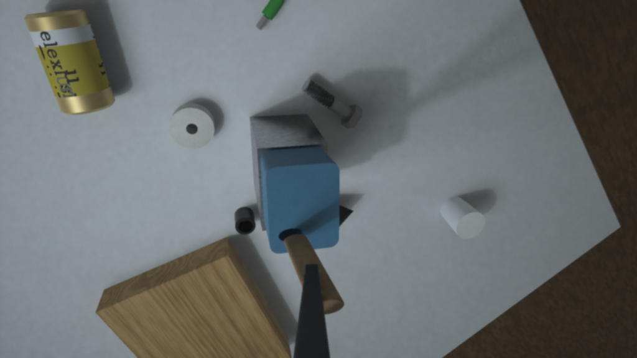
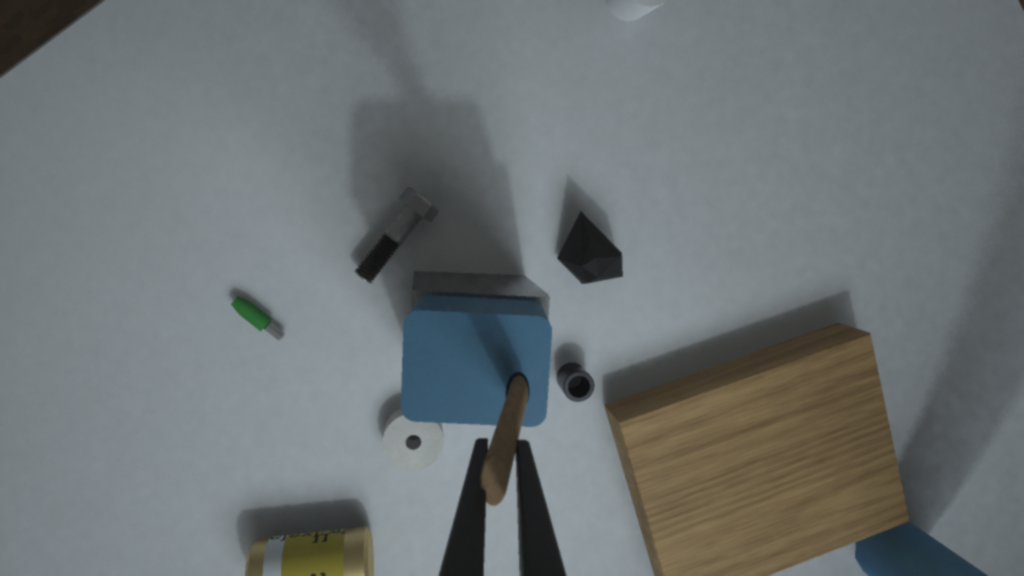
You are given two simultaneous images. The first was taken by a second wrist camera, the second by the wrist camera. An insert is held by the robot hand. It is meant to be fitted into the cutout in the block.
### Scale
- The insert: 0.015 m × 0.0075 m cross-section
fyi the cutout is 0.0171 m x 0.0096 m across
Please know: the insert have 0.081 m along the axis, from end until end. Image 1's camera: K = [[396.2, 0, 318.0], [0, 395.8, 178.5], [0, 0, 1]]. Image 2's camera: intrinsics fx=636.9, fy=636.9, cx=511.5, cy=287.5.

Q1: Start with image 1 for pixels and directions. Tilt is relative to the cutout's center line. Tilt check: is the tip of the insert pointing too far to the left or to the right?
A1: left

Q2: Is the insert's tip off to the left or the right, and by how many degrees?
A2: The left, 3°

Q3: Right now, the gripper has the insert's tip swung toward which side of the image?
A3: Left

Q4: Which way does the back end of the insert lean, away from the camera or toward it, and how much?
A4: Toward the camera, 6 degrees.

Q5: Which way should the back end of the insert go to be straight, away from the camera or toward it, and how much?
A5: Away from the camera, 6 degrees.

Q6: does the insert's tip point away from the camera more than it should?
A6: yes

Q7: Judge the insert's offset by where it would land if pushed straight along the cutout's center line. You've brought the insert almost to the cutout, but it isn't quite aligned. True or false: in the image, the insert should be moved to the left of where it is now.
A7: True
